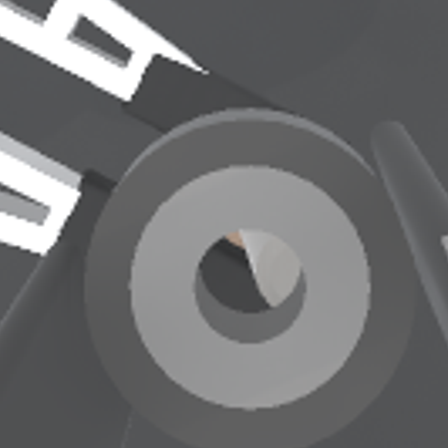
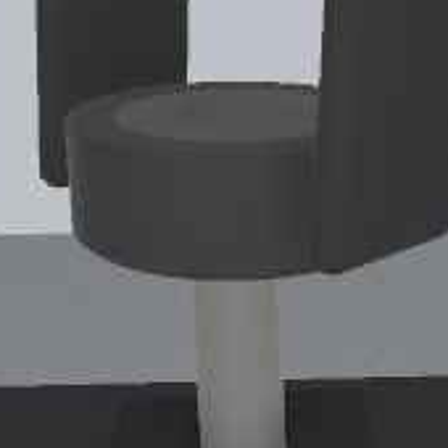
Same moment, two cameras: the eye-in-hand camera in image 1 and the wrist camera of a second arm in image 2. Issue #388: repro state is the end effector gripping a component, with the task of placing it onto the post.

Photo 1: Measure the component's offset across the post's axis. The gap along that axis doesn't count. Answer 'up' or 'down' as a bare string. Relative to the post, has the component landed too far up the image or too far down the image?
up
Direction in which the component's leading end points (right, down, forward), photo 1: [0.01, 0.05, 1.00]
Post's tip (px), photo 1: (300, 274)
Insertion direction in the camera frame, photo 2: [0.03, 0.96, 0.28]
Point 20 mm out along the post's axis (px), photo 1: (325, 324)
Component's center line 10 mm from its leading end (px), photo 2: (235, 122)
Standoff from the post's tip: 2.2 mm
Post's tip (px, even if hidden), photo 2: (231, 235)
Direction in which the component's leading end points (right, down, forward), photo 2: [-0.01, 0.94, 0.34]
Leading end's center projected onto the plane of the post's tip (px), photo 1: (248, 256)
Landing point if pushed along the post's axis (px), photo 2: (238, 249)
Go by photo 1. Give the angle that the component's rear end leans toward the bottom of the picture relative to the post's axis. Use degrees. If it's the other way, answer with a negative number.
0
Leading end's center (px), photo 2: (237, 227)
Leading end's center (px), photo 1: (250, 261)
